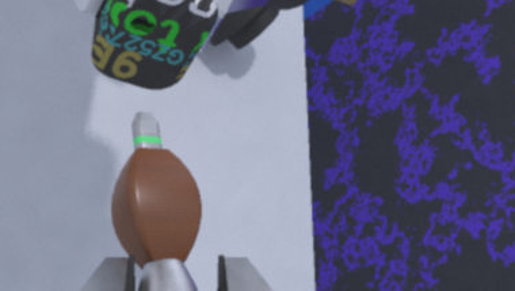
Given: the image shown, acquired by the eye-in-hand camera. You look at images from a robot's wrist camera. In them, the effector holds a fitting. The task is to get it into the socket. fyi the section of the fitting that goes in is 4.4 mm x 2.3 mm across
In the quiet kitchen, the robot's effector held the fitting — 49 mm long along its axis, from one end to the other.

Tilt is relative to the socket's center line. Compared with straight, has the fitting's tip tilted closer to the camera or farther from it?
Closer to the camera.

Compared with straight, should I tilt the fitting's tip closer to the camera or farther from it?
Farther from the camera.

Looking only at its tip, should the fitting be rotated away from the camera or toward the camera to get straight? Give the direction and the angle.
Away from the camera, 16°

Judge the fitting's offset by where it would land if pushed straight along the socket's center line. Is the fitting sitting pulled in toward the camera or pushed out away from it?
Pushed out away from the camera, 1.5 mm.

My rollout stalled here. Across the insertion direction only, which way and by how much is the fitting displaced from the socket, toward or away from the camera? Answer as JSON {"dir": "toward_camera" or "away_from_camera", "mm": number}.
{"dir": "away_from_camera", "mm": 1.5}

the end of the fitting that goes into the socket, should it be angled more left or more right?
right

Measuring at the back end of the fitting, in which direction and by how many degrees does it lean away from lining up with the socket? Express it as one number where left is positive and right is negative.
-8°
